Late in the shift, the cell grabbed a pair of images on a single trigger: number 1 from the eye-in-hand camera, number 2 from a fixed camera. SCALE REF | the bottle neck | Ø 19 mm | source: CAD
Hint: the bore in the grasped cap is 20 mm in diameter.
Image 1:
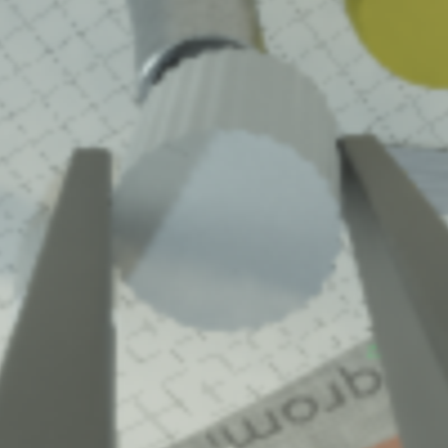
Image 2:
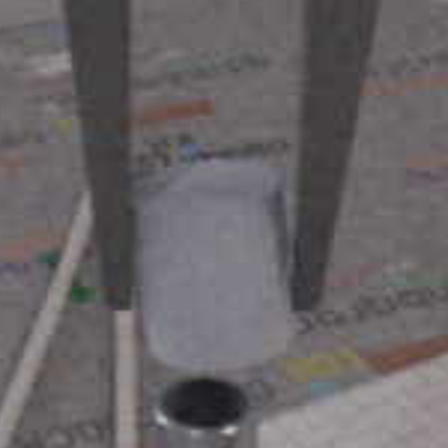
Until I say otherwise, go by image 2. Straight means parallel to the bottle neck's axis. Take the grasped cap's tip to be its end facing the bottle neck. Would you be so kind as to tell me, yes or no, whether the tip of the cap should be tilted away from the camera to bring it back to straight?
Yes

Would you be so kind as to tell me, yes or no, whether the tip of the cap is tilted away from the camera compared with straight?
No

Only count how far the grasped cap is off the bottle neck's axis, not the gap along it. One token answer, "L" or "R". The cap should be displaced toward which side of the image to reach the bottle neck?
L

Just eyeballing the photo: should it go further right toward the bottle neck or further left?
It should go further left.

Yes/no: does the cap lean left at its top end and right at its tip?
yes

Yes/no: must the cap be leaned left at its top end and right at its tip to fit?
no

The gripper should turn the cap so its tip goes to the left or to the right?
So the tip goes to the left.
